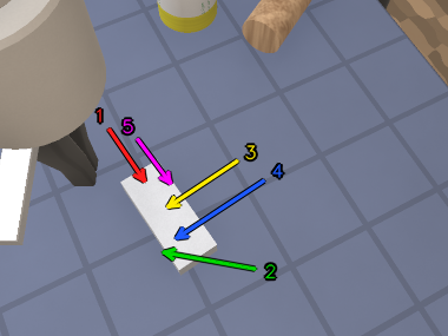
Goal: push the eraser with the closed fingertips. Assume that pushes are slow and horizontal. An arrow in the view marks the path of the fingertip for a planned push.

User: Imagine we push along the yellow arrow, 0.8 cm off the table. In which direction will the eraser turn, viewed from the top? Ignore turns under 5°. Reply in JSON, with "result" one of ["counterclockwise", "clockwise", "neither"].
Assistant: {"result": "counterclockwise"}
